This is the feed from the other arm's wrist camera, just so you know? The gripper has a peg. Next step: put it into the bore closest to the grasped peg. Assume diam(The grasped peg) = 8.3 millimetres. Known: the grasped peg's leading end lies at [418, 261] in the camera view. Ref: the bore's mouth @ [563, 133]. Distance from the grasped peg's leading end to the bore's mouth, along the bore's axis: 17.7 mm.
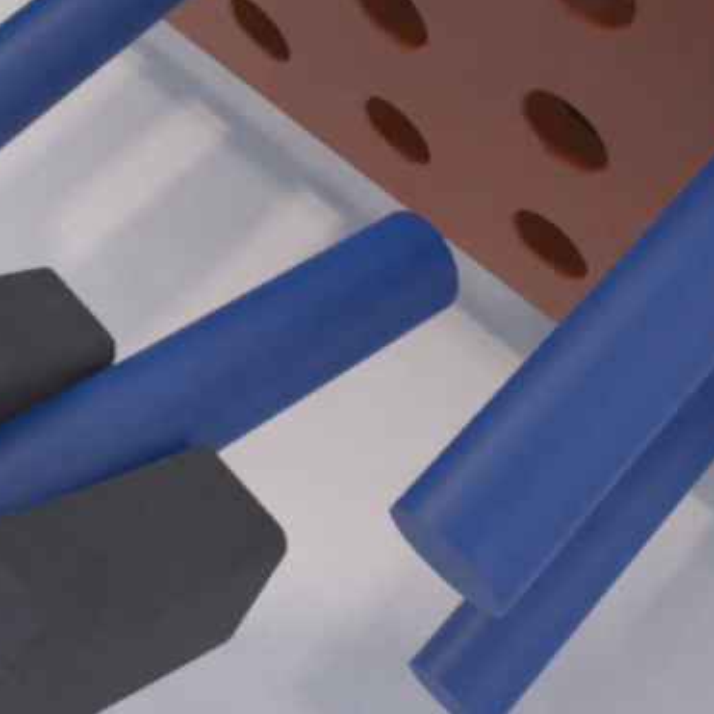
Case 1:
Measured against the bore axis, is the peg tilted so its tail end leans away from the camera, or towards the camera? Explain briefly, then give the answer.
If it were straight, the peg would be seen about 71° from end-on
It's seen about 54° from end-on
Its tail end leans 71 - 54 = 17° towards the camera, so its leading end points away from the camera
Answer: Towards
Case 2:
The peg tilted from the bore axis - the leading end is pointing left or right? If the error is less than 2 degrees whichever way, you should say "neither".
Right
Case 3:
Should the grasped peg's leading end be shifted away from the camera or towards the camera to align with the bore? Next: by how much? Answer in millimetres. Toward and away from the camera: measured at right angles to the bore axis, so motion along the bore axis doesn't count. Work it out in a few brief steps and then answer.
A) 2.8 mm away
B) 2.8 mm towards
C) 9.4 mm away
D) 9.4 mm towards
Leading end at [418, 261], bore at [563, 133]
Gap along the axis ≈ 17.7 mm
Pushed straight in, it lands at [566, 113]
Its miss has a component of 16.1 px towards the camera
Scale that way ≈ 5.79 px/mm
Offset = 16.1 / 5.79 = 2.8 mm
Answer: A
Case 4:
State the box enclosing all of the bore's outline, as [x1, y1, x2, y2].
[522, 92, 606, 174]
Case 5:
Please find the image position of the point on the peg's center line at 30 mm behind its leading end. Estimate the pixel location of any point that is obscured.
[81, 459]
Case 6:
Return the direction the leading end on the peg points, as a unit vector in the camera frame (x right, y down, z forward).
[0.70, -0.36, 0.61]
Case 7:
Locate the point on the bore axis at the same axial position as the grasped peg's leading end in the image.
[418, 278]
